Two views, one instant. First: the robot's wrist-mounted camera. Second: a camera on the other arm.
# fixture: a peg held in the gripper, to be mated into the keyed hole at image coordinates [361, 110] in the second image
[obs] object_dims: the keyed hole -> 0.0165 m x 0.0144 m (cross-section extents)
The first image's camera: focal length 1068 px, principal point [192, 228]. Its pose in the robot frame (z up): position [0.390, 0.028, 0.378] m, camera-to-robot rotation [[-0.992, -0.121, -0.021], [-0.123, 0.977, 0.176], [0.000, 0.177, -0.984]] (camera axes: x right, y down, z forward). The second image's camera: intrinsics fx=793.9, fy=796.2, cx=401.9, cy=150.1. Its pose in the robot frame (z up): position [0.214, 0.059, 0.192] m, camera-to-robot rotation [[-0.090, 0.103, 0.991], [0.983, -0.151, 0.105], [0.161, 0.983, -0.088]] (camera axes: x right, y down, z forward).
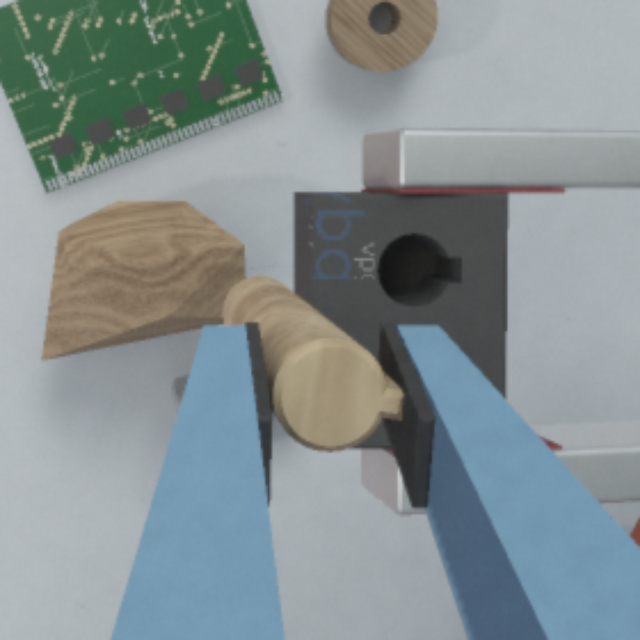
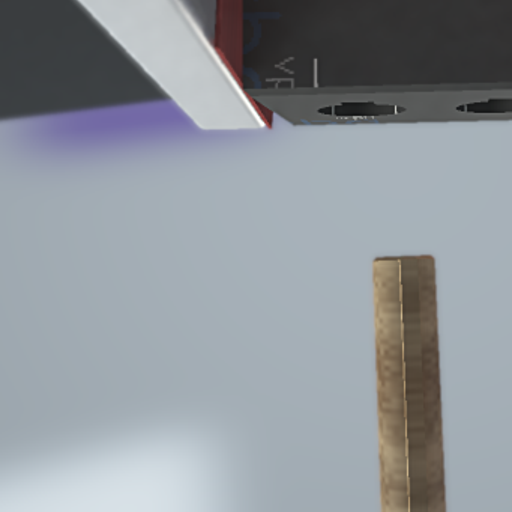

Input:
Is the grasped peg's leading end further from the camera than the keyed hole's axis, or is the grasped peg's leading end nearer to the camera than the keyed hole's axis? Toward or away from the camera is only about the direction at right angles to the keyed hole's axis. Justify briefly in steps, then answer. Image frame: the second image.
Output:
The second image: tip at [403, 255], keyed hole at [361, 110]
The first image: tip at [259, 311], keyed hole at [414, 270]
Let g be the gap along the axis, d the offset away from the second image's camera, and s the offset to the right in the second image
s ≈ 6.9 mm
In the second image it looks 29.0 mm out along the axis: 0.99 g + 0.14 d = 29.0
In the first image it looks -22.1 mm out along the axis: 0.22 g - 0.93 d + 0.29 s = -22.1
Solving: g = 24.8 mm, d = 31.8 mm
Answer: further
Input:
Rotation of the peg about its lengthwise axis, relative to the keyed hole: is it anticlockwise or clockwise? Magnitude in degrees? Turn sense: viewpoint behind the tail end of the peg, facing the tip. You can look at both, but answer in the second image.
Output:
9 degrees clockwise
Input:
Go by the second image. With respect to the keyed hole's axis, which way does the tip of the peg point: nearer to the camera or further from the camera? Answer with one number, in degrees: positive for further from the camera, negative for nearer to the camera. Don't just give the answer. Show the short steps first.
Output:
If it were straight, the peg would be seen about 93° from end-on
It's seen about 90° from end-on
Its tail end leans 93 - 90 = 3° nearer to the camera, so its tip points further from the camera
Answer: 3
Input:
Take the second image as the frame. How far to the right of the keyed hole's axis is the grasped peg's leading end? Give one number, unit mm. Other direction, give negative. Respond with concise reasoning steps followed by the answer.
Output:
Tip at [403, 255], keyed hole at [361, 110]
Gap along the axis ≈ 24.9 mm
Pushed straight in, it lands at [400, 131]
Its miss has a component of 38.1 px to the right
Scale that way ≈ 5.49 px/mm
Offset = 38.1 / 5.49 = 6.9 mm
Answer: 6.9
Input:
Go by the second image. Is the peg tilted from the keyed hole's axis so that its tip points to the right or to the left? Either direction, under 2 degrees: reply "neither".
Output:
neither
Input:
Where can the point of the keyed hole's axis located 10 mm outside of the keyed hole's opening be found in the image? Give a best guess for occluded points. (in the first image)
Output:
[425, 274]
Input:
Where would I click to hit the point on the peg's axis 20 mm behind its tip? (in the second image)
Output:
[407, 358]
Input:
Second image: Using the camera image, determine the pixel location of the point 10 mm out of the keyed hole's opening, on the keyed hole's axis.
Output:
[362, 172]
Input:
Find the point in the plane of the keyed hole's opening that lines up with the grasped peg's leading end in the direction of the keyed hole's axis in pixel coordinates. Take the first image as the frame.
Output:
[251, 296]
